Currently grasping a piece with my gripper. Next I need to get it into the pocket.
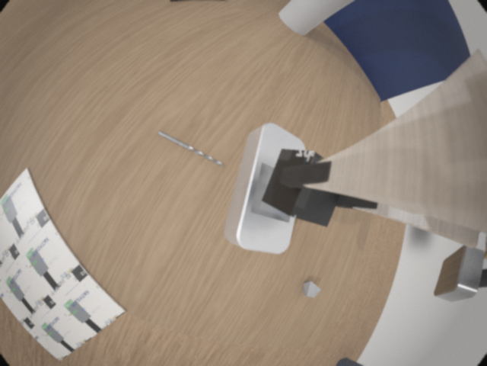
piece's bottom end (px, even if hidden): [290, 183]
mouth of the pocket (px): [276, 194]
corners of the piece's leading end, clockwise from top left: [281, 149], [314, 168], [297, 212], [261, 200]
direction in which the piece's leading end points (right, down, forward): [-0.42, -0.19, 0.89]
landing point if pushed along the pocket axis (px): [277, 184]
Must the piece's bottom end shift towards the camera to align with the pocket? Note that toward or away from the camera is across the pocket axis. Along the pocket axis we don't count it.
yes
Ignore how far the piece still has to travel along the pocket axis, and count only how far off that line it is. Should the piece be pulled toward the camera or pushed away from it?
pulled
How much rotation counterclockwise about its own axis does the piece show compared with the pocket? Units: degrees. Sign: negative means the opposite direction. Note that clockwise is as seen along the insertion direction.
0
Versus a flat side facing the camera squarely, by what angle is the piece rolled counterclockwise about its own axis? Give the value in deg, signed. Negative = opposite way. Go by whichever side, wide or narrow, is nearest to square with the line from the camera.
-5
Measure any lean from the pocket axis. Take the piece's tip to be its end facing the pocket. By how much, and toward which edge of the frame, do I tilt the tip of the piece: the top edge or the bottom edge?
16° toward the bottom edge
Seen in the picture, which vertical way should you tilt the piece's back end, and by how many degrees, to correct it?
Up, 16°
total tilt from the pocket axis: 17°
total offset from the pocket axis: 8.1 mm
